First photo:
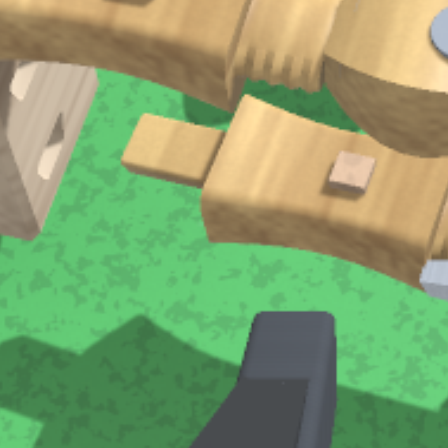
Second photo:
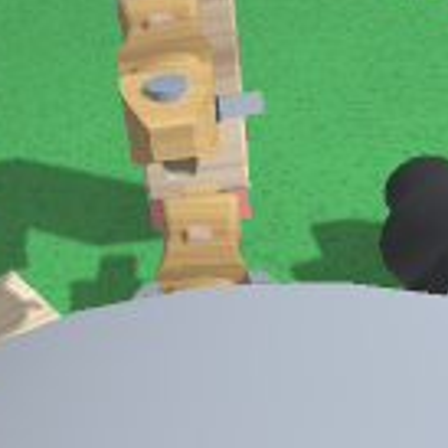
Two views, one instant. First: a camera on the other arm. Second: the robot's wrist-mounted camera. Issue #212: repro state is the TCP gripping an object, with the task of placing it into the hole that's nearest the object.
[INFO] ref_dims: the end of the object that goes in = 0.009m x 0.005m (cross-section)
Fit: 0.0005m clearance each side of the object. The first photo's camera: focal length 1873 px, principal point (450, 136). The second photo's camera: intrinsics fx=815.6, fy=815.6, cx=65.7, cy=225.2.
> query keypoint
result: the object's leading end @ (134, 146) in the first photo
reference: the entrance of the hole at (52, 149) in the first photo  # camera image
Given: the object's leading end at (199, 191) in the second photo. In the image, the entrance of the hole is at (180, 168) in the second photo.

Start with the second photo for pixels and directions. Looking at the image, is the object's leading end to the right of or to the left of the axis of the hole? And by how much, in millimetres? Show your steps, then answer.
Leading end at (199, 191), hole at (180, 168)
Gap along the axis ≈ 10.4 mm
Pushed straight in, it lands at (196, 171)
Its miss has a component of 15.3 px right
Scale that way ≈ 3.75 px/mm
Offset = 15.3 / 3.75 = 4.1 mm
So: 4.1 mm right
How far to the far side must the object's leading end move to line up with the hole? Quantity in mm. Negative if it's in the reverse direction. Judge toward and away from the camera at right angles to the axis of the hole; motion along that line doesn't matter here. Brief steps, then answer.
The second photo: leading end at (199, 191), hole at (180, 168)
The first photo: leading end at (134, 146), hole at (52, 149)
Let g be the gap along the axis, d the offset away from the second photo's camera, and s the offset to the right in the second photo
s ≈ 4.1 mm
In the second photo it looks 6.3 mm out along the axis: 0.49 g + 0.87 d - 0.02 s = 6.3
In the first photo it looks 10.9 mm out along the axis: 0.96 g + 0.26 d + 0.14 s = 10.9
Solving: g = 10.3 mm, d = 1.5 mm
So: -1.5
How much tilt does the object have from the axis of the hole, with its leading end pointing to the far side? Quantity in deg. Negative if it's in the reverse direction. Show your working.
Leading end at (199, 191)
30 mm back along its center line: (200, 251)
If it were straight, that would be at (208, 258)
The difference has a component of 7.6 px to the near side
At about 3.58 px/mm, that's 7.6 / 3.58 = 2.1 mm
Its rear end leans asin(2.1 / 30) = 4° that way, so its leading end points to the far side
So: +4
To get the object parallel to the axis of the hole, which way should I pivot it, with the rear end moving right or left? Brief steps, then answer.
Leading end at (199, 191)
30 mm back along its center line: (200, 251)
If it were straight, that would be at (208, 258)
The difference has a component of 7.0 px left
At about 4.44 px/mm, that's 7.0 / 4.44 = 1.6 mm
Its rear end leans asin(1.6 / 30) = 3° that way, so its leading end points right
So: Right
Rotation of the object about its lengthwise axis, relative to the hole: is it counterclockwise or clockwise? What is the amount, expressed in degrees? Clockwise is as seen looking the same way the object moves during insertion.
3° clockwise
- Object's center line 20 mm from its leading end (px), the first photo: (267, 177)
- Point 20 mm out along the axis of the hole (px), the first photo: (189, 179)
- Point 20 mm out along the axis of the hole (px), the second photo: (185, 208)
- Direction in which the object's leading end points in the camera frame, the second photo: [0.13, -0.49, 0.86]
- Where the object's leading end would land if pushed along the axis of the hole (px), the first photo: (63, 131)
